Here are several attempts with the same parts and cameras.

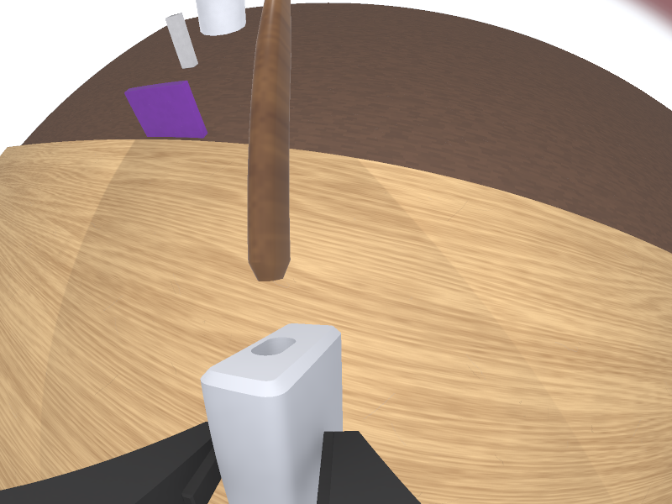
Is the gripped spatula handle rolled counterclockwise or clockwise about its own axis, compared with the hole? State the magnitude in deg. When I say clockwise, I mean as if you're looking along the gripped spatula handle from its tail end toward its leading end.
0 degrees
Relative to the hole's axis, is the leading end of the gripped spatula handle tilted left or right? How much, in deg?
0 degrees
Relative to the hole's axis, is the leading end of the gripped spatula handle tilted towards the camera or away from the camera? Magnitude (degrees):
0 degrees
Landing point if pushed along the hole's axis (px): (274, 345)
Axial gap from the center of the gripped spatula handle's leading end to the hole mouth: 15.0 mm

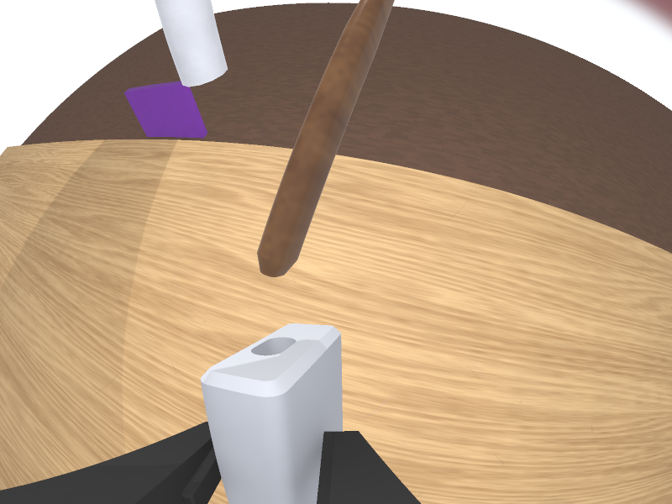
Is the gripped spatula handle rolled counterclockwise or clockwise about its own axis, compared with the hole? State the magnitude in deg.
0 degrees
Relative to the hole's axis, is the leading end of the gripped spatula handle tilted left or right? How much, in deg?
Left, 19 degrees
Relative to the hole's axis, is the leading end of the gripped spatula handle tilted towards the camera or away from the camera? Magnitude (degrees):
Away, 12 degrees
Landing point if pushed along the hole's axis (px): (276, 345)
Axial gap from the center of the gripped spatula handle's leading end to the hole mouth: 16.4 mm
